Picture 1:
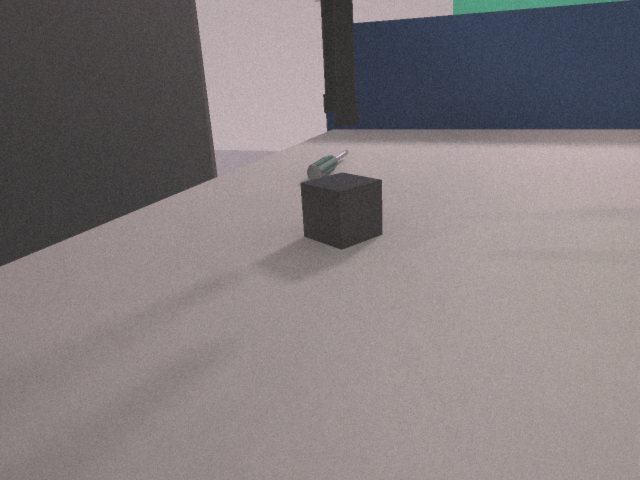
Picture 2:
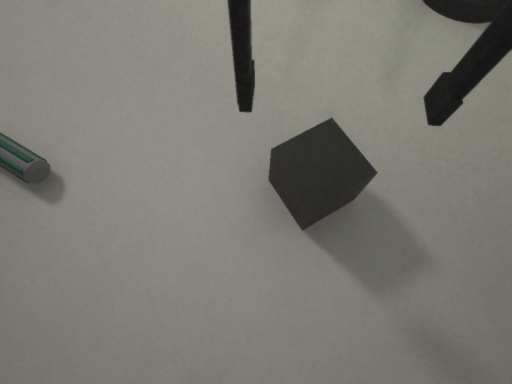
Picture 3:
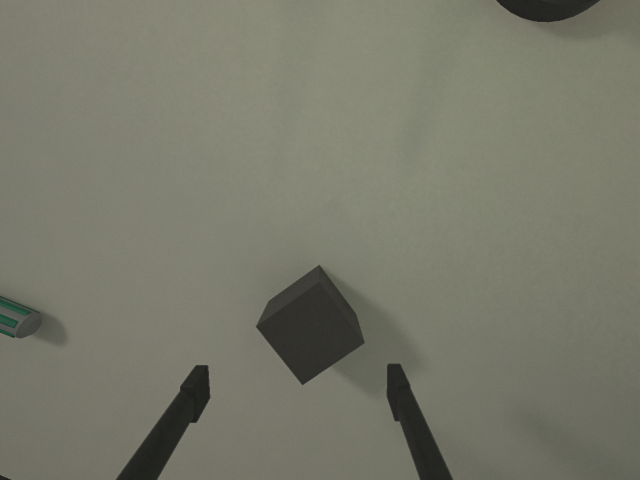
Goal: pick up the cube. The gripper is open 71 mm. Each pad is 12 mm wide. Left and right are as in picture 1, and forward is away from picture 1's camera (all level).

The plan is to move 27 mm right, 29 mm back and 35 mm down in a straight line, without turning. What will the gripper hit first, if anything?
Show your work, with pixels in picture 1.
Path of the gripper's tip: (339, 118) to (383, 173)
Height above the table: 88 mm to 53 mm
Nothing is in the way.
Answer: Nothing
